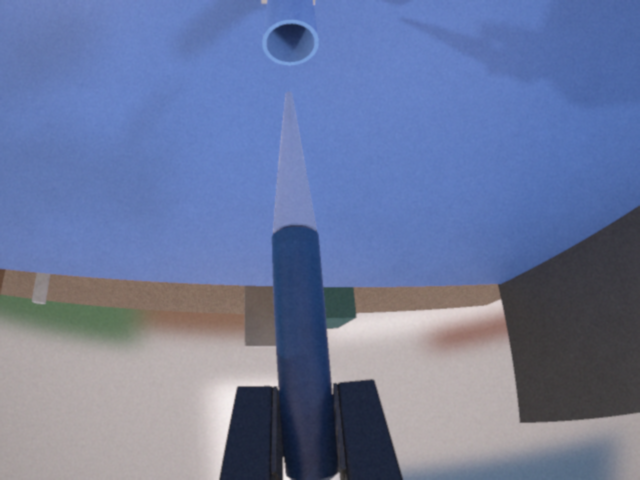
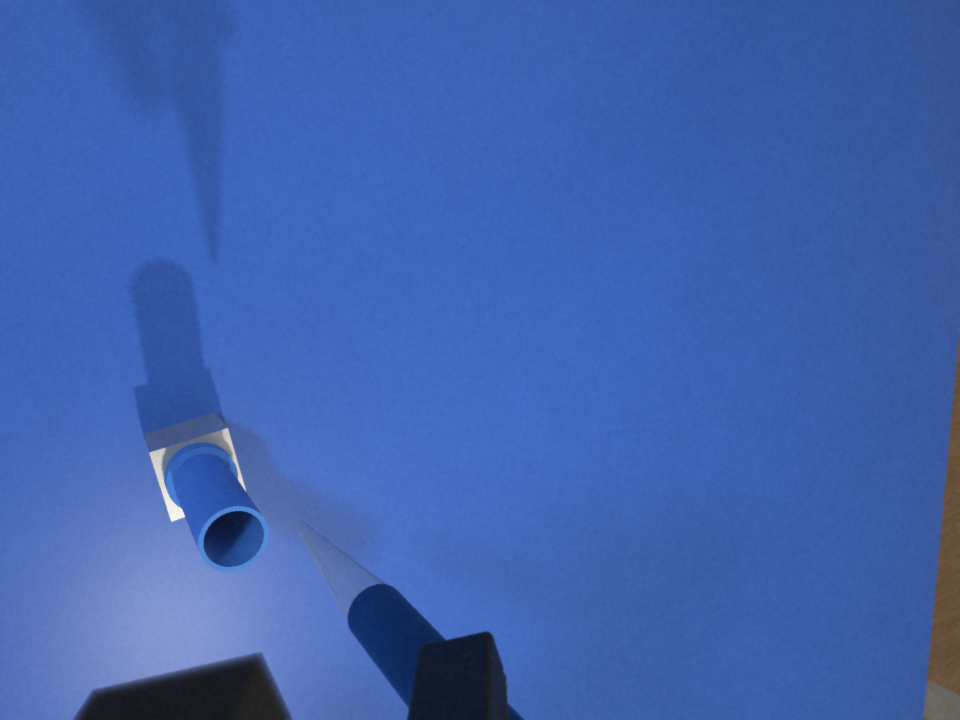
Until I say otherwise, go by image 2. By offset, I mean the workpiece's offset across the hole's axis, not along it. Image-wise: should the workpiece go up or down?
Down

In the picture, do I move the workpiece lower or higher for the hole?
Move it lower in the picture.

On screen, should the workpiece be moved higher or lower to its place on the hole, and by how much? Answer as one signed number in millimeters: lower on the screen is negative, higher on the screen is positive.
-3 mm

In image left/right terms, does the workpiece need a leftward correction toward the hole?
Yes

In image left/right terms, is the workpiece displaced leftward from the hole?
No

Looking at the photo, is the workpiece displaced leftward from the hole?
No
